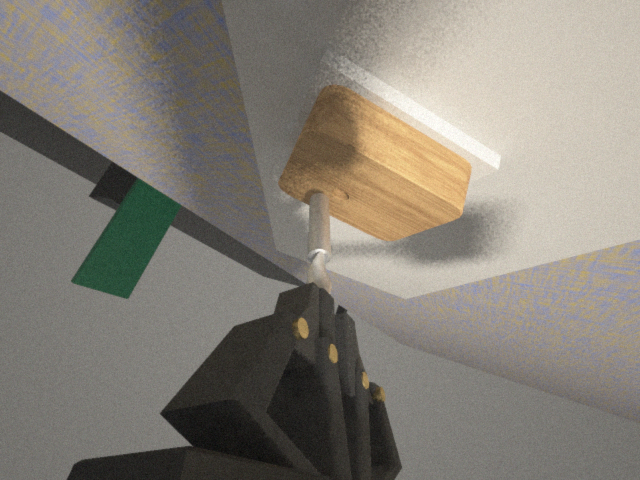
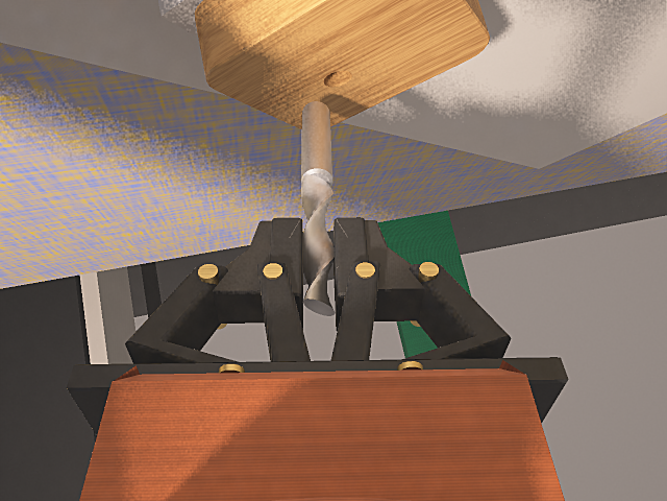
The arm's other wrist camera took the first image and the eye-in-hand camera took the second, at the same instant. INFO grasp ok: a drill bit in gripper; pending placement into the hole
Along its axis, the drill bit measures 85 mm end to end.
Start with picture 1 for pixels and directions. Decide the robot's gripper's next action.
Tilt the drill bit's back end 14 degrees to the left and 29 degrees further from the camera, pivoting on its leading end. Shift the drill bit 8.7 mm to the right and 5.2 mm further from the camera. Then slide it straight in.
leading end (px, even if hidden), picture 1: (319, 199)
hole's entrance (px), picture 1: (339, 194)
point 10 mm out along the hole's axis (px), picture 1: (333, 211)
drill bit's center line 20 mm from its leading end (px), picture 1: (319, 227)
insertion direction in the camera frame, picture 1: [0.34, -0.89, 0.30]
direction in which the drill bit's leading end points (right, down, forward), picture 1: [0.00, -0.71, 0.70]
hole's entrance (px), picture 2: (338, 79)
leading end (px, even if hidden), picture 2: (316, 112)
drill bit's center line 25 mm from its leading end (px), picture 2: (316, 155)
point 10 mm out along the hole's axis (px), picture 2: (344, 104)
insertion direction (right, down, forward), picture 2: [-0.21, -0.95, 0.22]
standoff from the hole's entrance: 9.4 mm
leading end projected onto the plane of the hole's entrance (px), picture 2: (310, 87)
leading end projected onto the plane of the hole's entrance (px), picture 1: (325, 184)

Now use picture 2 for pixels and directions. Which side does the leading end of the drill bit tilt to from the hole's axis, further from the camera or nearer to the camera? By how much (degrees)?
32 degrees further

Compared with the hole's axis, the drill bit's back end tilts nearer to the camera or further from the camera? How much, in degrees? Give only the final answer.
32 degrees nearer
